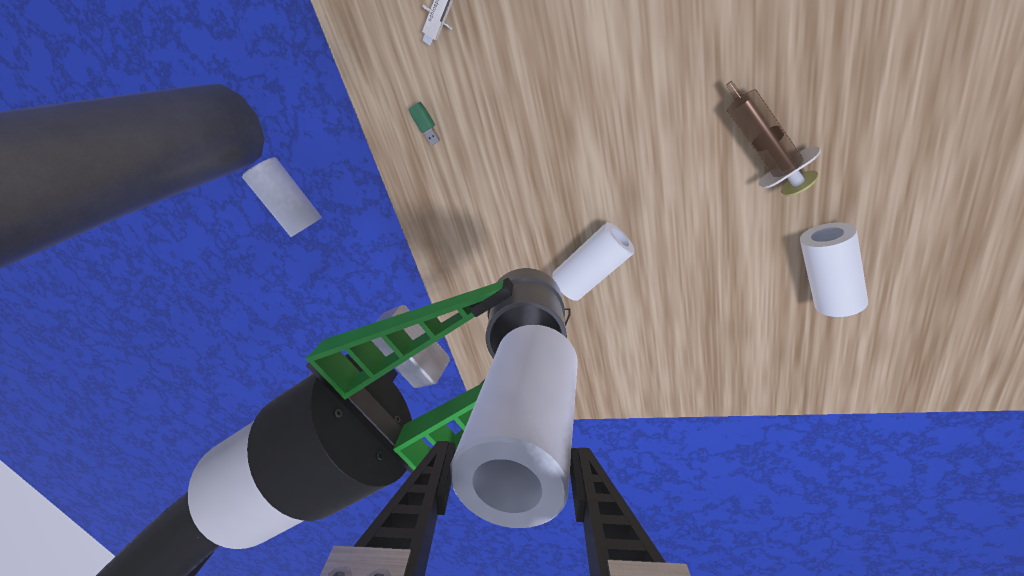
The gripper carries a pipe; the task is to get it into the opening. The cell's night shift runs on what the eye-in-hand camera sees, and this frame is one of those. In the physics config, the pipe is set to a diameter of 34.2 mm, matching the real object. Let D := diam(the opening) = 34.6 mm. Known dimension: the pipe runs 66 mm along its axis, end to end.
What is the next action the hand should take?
Tilt the pipe's tail end 9° right, pivoting on its leading end. Shift the pipe 4.5 mm left and 2.5 mm away from the camera. Then guide it straight in.
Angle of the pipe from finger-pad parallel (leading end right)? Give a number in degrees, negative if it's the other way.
8
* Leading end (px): [536, 361]
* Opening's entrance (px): [526, 339]
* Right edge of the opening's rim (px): [562, 338]
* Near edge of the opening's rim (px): [525, 305]
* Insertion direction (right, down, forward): [0.03, -0.36, 0.93]
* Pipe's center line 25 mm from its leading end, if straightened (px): [538, 396]
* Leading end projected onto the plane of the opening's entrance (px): [535, 334]
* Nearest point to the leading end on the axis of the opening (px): [526, 366]
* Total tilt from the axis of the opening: 9°
